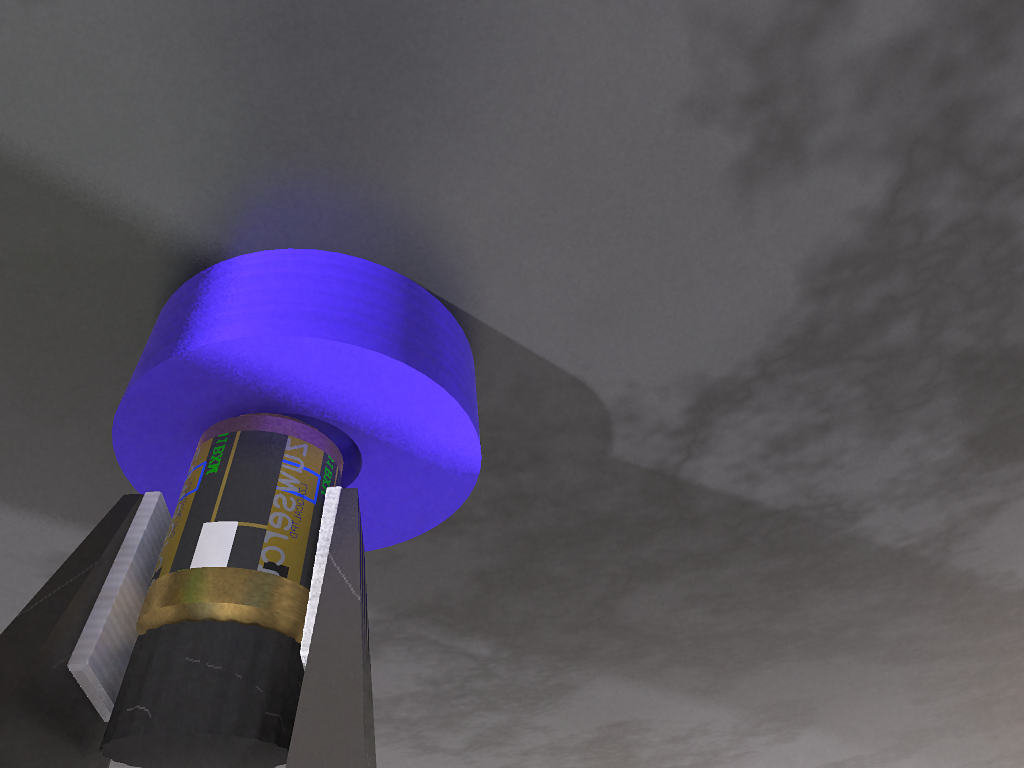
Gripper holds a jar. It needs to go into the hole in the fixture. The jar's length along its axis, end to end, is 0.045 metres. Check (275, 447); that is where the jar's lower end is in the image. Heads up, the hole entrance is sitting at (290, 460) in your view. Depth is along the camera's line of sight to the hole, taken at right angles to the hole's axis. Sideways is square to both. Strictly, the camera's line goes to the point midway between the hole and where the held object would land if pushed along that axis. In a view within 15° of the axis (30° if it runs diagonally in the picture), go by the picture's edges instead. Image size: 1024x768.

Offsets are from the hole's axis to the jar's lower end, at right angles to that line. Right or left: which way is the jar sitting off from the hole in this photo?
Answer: left
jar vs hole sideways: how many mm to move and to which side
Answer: 2.7 mm, right
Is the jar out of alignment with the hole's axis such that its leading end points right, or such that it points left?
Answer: right
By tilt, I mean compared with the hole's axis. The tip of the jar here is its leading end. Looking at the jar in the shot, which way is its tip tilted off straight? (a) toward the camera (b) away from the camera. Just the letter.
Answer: a
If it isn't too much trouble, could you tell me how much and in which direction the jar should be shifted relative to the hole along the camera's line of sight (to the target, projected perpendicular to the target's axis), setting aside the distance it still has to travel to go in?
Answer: 3.8 mm away from the camera
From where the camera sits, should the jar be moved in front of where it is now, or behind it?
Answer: behind
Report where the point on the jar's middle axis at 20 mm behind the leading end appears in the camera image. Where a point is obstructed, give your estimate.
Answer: (247, 561)
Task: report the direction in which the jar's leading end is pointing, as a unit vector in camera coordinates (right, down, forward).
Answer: [-0.04, -0.75, 0.66]
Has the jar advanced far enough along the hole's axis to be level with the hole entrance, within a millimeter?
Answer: yes
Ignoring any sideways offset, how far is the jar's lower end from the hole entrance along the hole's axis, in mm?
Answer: 0.8 mm
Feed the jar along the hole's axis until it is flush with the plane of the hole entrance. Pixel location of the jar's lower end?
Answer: (276, 443)
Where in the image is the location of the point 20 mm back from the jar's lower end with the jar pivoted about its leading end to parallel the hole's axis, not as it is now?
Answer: (252, 557)
